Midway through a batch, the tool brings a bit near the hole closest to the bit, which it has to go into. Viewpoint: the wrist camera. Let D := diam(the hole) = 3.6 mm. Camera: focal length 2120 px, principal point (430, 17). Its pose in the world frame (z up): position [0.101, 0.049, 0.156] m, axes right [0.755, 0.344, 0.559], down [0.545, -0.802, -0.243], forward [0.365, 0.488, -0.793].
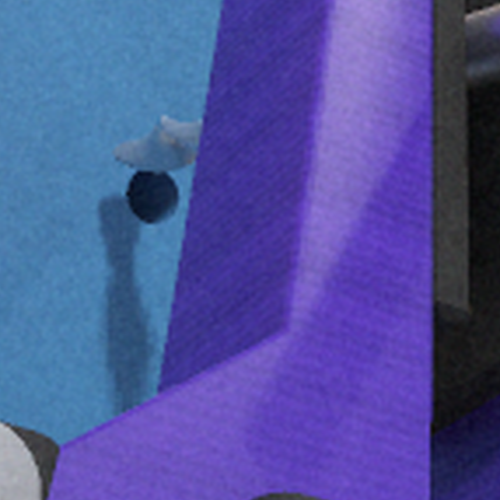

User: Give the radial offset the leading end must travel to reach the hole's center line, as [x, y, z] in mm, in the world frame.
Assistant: [3.1, -0.6, 0.0]
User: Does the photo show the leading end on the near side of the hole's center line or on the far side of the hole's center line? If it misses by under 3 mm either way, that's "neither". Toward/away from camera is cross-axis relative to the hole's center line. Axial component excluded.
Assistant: neither
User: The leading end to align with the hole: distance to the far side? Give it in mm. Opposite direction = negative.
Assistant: 1.5
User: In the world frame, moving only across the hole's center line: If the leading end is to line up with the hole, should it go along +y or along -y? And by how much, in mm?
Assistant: -y, 0.6 mm
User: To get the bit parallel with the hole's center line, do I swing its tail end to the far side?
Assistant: yes
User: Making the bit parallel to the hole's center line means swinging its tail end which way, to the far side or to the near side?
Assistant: far side
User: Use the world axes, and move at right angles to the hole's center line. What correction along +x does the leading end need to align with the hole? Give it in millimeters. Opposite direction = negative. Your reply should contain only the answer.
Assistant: 3.1
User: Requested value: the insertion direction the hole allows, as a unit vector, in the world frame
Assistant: [0.00, 0.00, -1.00]
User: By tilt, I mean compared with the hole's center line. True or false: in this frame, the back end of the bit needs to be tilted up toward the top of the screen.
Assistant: True
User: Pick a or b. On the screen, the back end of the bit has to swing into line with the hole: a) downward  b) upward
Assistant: b
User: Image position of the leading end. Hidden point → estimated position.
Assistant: (137, 151)
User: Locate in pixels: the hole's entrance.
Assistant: (153, 195)
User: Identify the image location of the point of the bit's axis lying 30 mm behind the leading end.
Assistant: (385, 77)
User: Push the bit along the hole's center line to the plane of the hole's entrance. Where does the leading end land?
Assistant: (116, 161)
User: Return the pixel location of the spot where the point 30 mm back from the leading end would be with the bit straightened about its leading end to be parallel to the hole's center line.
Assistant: (410, 35)
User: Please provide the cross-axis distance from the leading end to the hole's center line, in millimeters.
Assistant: 3.2 mm
